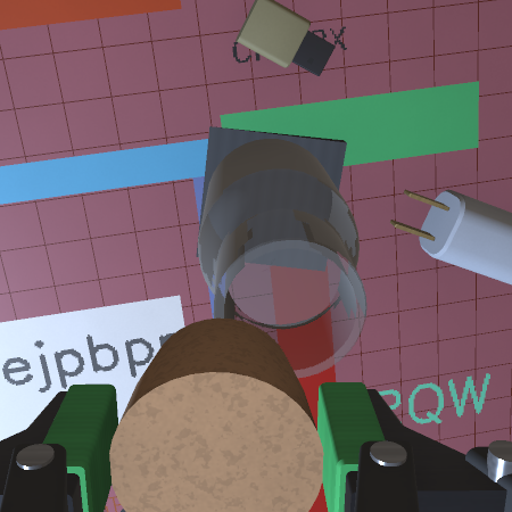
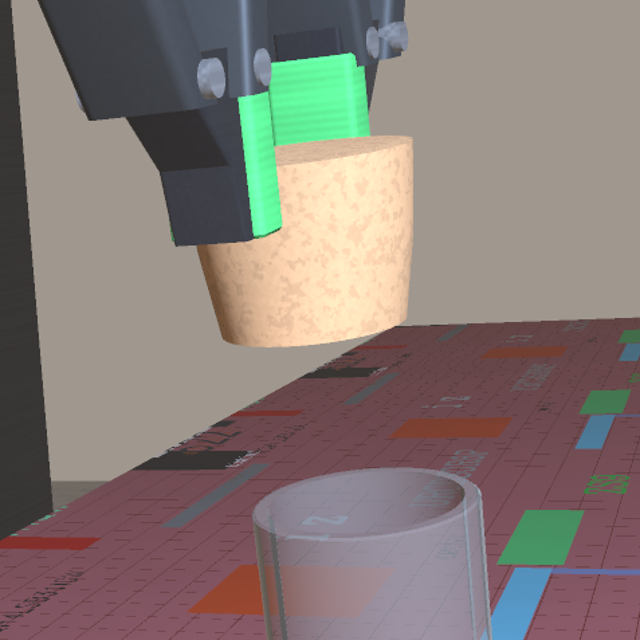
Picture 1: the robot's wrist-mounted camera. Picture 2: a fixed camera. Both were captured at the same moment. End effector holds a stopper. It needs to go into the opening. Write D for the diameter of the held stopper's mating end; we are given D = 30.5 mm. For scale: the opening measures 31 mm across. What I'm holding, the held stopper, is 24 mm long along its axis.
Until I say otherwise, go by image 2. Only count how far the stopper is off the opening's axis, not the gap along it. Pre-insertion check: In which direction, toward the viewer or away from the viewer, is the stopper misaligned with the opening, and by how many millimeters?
Toward the viewer, 14.5 mm

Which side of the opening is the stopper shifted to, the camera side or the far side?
The camera side, 14.5 mm.

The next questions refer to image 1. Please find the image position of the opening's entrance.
(290, 311)

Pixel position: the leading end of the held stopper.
(220, 383)

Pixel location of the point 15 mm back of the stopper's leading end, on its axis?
(218, 430)

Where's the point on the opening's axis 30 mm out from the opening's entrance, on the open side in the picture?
(302, 376)

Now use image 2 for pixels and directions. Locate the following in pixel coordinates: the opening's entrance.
(365, 500)

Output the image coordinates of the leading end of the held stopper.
(313, 325)

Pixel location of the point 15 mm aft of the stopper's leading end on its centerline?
(302, 221)

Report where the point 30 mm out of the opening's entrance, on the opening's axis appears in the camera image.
(347, 313)

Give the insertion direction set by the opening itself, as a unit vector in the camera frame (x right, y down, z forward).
[0.13, 0.95, 0.28]

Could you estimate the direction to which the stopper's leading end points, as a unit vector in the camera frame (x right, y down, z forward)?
[0.13, 0.95, 0.28]

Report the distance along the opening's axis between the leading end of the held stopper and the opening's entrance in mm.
31.6 mm

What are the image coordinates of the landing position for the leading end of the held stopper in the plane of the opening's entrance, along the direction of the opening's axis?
(335, 533)

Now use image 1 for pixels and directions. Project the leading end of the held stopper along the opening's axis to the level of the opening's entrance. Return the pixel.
(224, 313)
